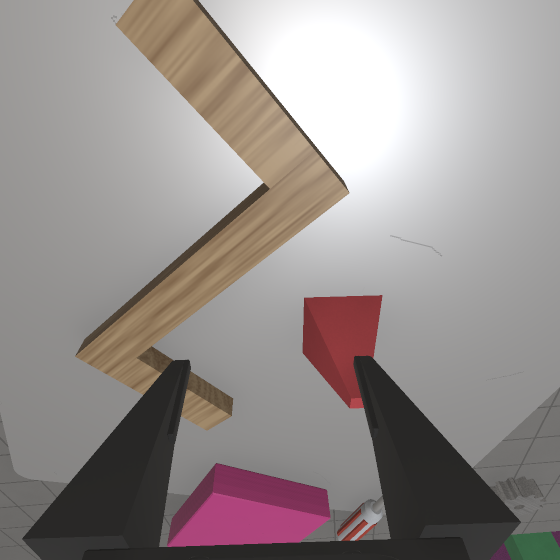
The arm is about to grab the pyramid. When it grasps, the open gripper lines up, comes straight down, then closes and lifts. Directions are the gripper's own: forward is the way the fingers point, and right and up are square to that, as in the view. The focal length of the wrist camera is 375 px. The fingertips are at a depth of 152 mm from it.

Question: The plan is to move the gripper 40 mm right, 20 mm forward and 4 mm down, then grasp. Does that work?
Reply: Yes

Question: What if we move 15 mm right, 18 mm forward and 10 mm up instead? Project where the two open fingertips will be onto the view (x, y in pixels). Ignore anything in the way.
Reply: (230, 313) and (383, 310)

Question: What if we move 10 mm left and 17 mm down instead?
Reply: (172, 390) and (326, 386)

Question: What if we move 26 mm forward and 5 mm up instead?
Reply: (198, 312) and (343, 309)
